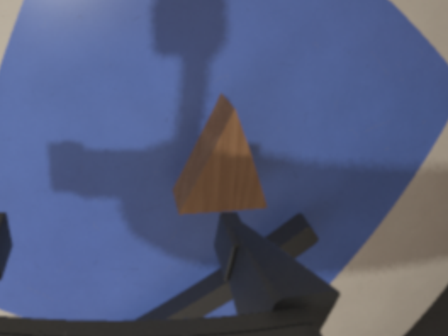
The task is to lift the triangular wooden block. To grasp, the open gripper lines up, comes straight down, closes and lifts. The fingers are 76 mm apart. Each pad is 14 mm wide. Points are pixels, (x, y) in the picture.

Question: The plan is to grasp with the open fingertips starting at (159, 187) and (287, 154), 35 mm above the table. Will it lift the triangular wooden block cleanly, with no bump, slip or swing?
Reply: No.
